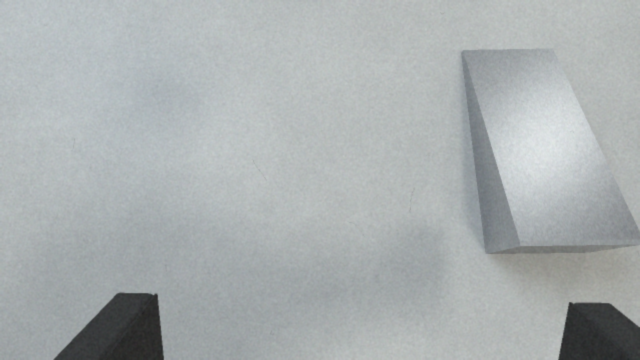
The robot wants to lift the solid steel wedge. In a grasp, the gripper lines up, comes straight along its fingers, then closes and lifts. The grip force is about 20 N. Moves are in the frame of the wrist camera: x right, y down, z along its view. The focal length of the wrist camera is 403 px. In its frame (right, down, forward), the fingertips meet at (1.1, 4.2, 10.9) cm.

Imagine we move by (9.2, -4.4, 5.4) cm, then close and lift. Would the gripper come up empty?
Yes
